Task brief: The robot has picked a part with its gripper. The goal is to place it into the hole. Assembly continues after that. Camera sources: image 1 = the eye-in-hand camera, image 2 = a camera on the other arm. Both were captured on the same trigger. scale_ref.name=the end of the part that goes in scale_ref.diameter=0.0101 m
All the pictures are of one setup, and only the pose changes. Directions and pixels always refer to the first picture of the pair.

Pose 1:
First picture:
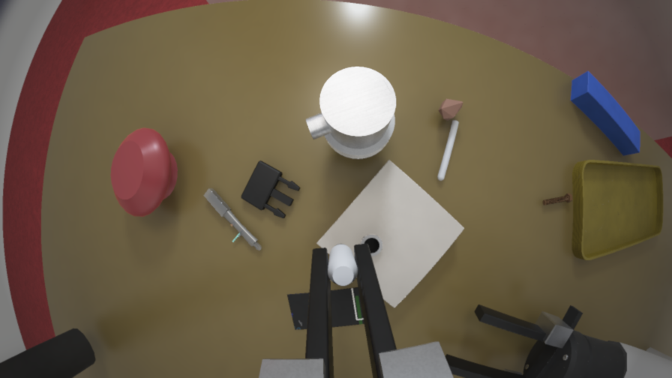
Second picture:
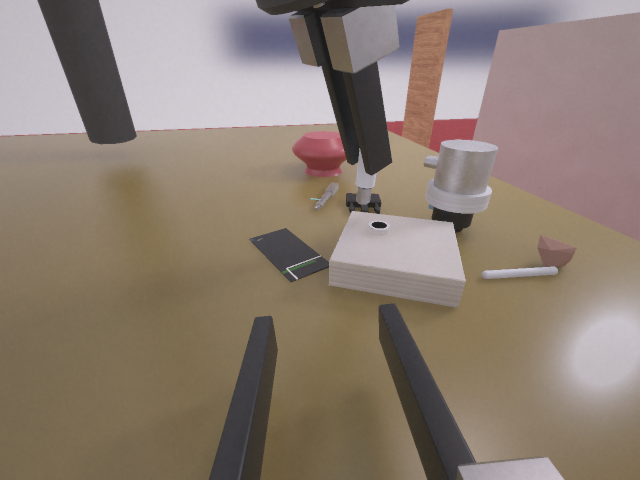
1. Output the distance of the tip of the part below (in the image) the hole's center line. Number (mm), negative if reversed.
1.8
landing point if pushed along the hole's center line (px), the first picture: (341, 248)
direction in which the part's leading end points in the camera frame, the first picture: [0.00, 0.05, 1.00]

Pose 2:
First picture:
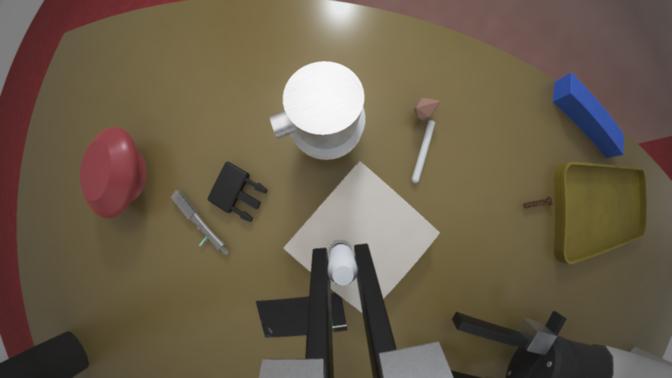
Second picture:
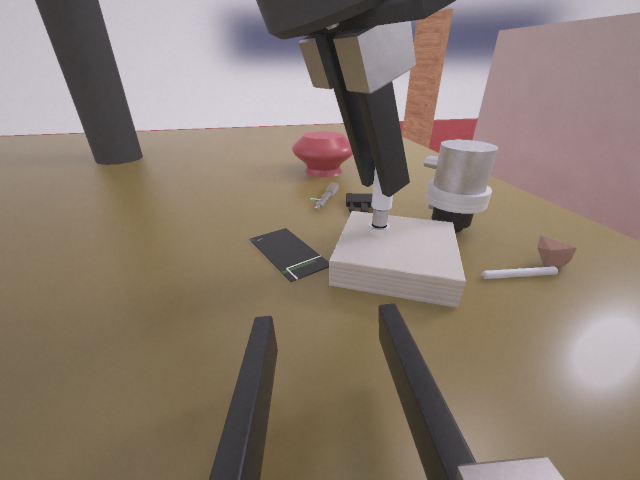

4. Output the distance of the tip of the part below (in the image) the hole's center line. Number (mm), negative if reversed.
0.1
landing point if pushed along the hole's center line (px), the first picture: (340, 251)
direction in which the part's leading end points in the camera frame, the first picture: [0.00, 0.06, 1.00]

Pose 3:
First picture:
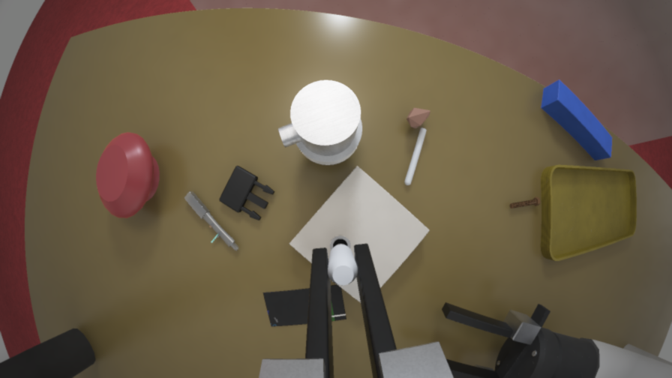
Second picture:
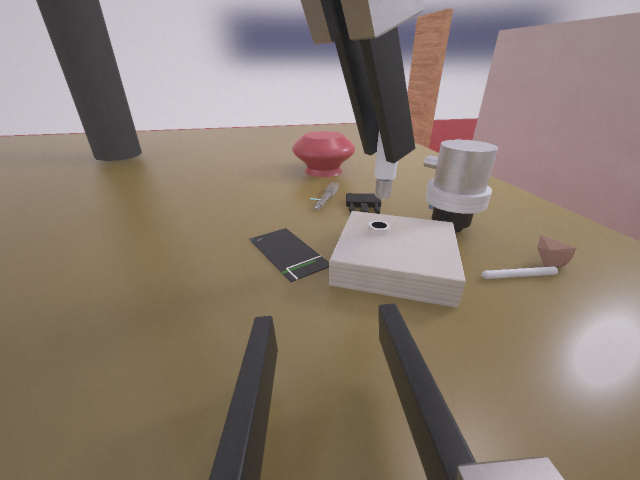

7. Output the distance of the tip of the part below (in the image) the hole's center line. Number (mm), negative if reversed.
-0.1
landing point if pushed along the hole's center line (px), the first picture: (340, 245)
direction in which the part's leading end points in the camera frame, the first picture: [0.00, 0.06, 1.00]

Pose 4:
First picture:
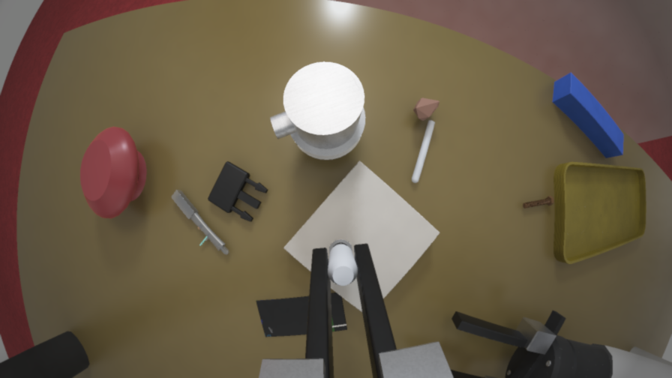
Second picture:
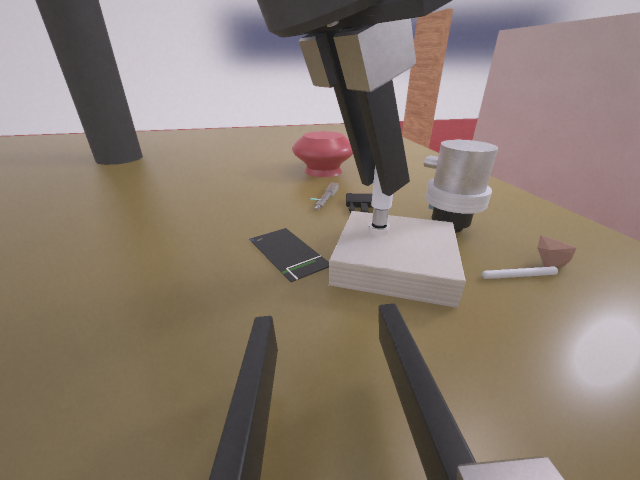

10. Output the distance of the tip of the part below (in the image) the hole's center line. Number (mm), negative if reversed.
0.0
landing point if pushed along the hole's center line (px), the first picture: (340, 250)
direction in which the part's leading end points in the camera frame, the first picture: [0.00, 0.05, 1.00]
